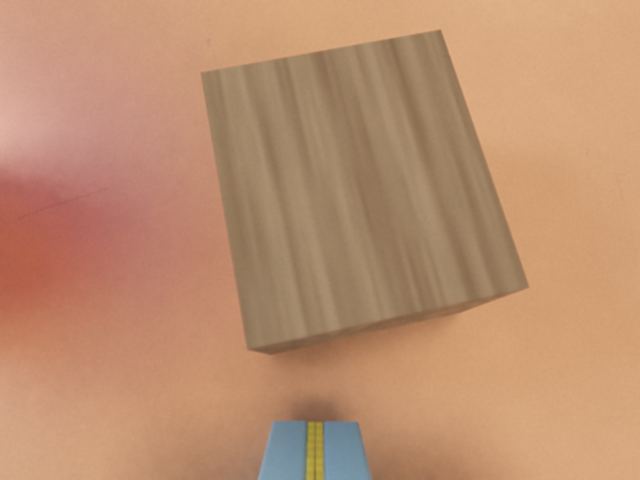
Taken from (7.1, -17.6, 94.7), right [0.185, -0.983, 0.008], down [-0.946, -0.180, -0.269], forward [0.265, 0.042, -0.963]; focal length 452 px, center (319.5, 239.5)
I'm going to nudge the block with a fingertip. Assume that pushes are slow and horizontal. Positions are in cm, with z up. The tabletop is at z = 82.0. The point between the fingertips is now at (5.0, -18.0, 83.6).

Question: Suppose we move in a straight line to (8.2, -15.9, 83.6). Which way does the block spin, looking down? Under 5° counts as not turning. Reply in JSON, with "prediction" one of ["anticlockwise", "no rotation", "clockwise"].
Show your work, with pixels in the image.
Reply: The push goes from (315, 465) to (255, 307).
In the image, it goes mostly up.
The center of mass is at (347, 208). Projected to the push's height, it's at (345, 215).
The push's line passes left of the center of mass.
Pushing up, left of the center of mass, turns it clockwise.
Answer: {"prediction": "clockwise"}
